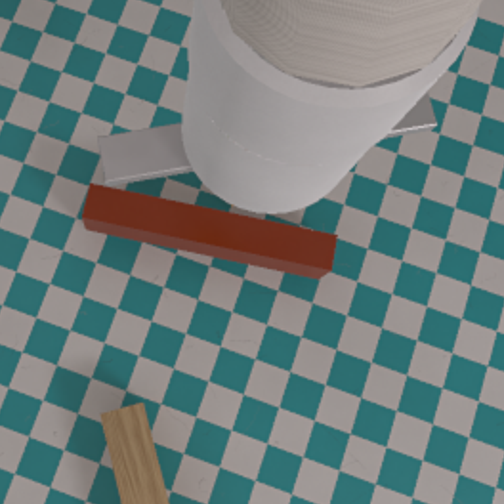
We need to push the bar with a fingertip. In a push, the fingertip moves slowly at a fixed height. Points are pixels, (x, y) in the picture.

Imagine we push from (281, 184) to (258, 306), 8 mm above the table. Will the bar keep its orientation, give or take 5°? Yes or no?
No
